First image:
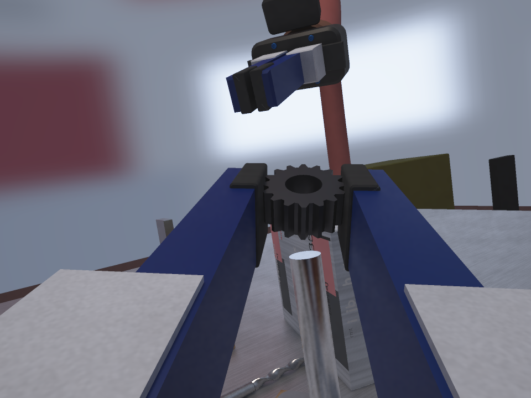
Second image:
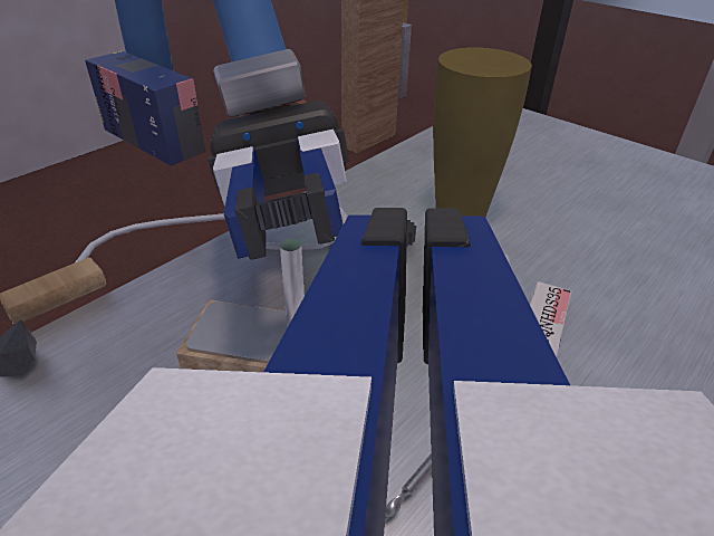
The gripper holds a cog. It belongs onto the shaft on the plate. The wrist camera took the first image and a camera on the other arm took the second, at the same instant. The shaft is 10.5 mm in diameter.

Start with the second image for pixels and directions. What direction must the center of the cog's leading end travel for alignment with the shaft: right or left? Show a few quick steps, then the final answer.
Bottom at [286, 223], shaft at [290, 244]
Gap along the axis ≈ 13.4 mm
Pushed straight on, it lands at [288, 246]
Its miss has a component of 2.4 px left
Scale that way ≈ 2.05 px/mm
Offset = 2.4 / 2.05 = 1.2 mm
Answer: right

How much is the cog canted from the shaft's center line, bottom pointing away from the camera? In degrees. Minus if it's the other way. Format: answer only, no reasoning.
-27

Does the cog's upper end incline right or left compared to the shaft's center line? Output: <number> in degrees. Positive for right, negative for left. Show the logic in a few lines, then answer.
Bottom at [286, 223]
10 mm back along its center line: [281, 202]
If it were straight, that would be at [285, 205]
The difference has a component of 3.5 px left
At about 2.16 px/mm, that's 3.5 / 2.16 = 1.6 mm
Its upper end leans asin(1.6 / 10) = 9° that way, so its bottom points right
Answer: -9

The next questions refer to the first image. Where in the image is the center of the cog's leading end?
[302, 214]

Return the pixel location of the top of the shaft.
[304, 254]

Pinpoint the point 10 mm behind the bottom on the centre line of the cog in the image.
[303, 188]

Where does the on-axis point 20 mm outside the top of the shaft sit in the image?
[296, 195]

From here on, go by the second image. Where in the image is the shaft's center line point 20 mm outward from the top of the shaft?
[288, 210]

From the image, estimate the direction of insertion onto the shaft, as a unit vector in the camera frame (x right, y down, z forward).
[-0.02, 0.78, 0.62]

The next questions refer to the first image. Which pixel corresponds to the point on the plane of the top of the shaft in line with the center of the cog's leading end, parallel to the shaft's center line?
[308, 253]
